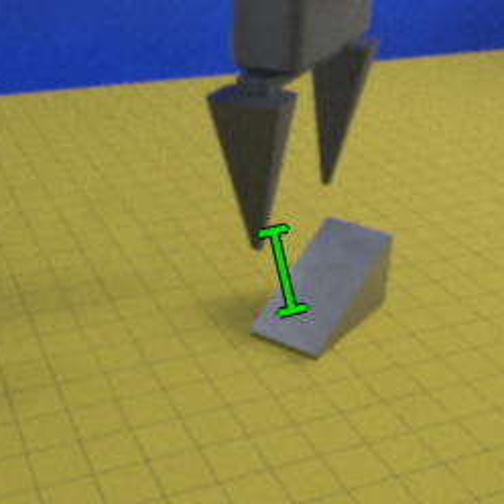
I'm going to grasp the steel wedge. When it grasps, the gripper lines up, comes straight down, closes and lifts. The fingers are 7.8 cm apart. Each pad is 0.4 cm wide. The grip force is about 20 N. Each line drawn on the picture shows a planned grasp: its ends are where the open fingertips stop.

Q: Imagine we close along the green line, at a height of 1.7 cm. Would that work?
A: No.
